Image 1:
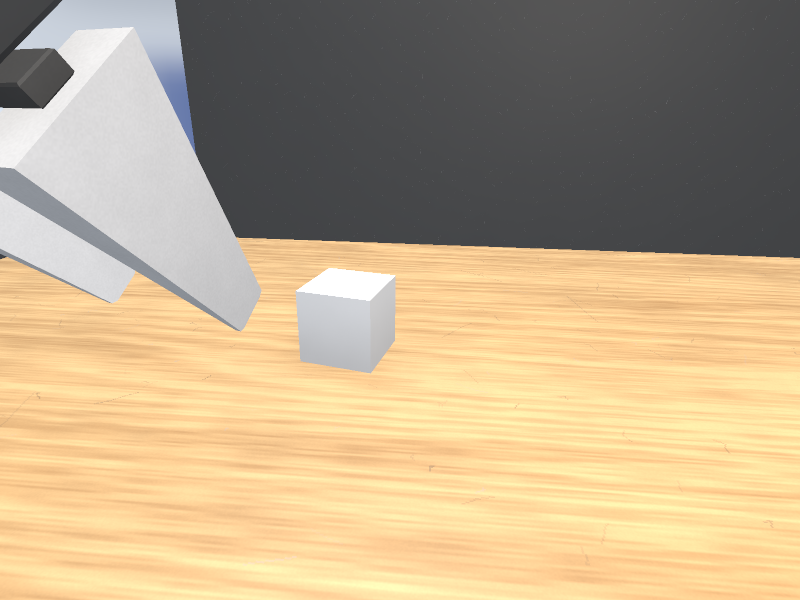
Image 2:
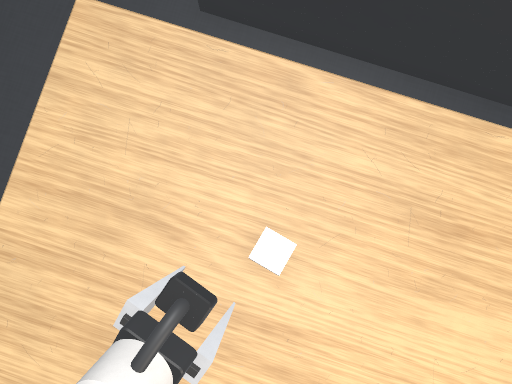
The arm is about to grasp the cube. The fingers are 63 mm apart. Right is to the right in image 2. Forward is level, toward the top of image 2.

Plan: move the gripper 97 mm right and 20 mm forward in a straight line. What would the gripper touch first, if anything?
Nothing
